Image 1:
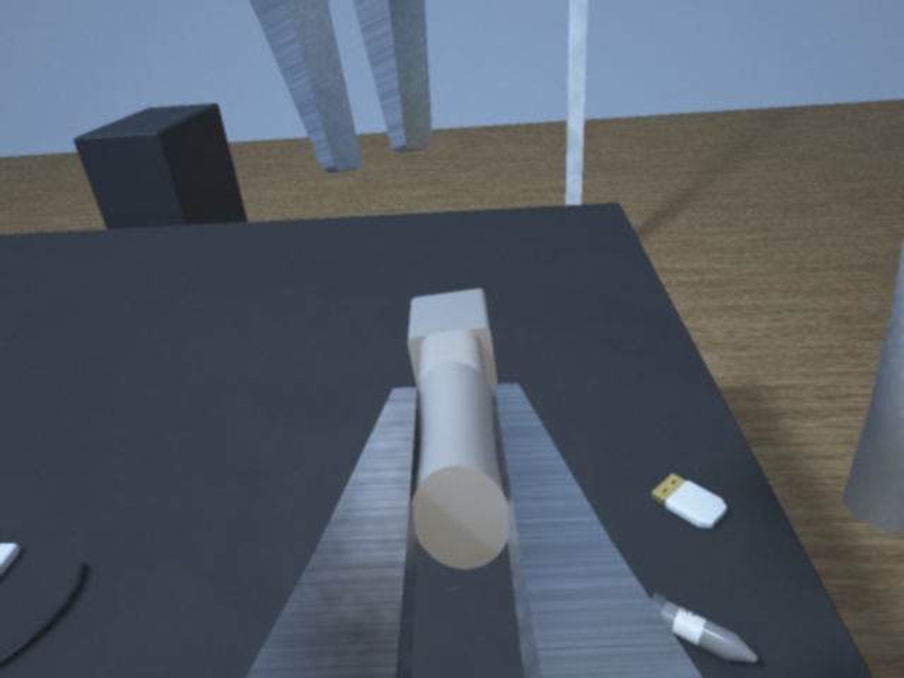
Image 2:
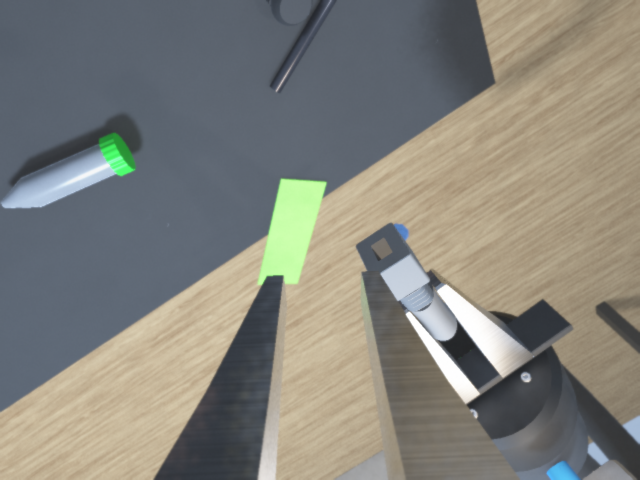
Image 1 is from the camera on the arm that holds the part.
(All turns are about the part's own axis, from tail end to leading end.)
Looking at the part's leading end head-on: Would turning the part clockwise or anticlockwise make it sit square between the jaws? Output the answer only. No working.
Anticlockwise
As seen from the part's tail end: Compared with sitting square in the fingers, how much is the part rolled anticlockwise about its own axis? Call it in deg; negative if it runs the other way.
6
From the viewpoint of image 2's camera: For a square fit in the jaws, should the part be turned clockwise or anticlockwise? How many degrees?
6° anticlockwise
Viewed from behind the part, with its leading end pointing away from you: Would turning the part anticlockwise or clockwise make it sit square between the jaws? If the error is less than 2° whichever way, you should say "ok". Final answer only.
Clockwise
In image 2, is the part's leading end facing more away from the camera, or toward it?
Toward
